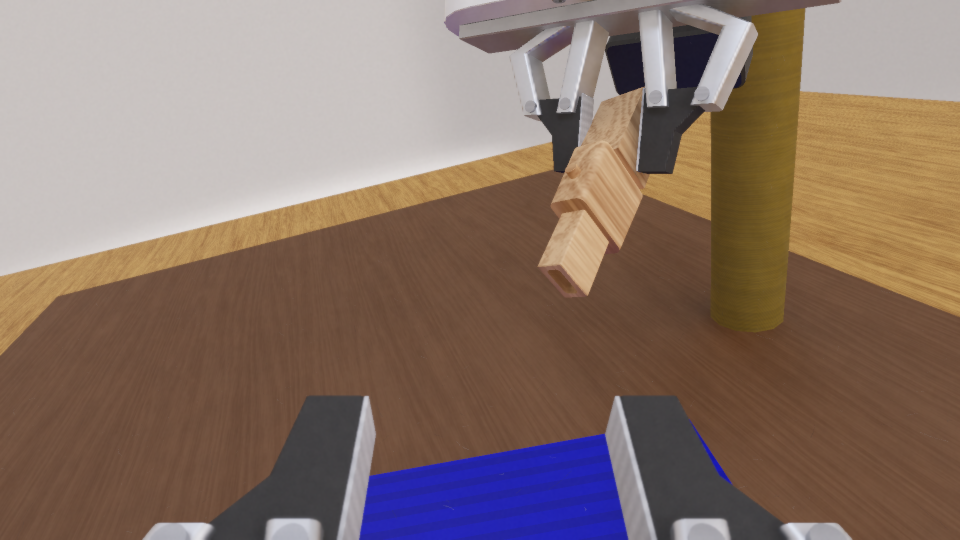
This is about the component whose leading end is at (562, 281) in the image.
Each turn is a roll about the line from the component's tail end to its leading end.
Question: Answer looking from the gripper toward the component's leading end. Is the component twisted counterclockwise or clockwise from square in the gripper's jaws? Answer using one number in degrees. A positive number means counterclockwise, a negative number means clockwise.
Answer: -16.2
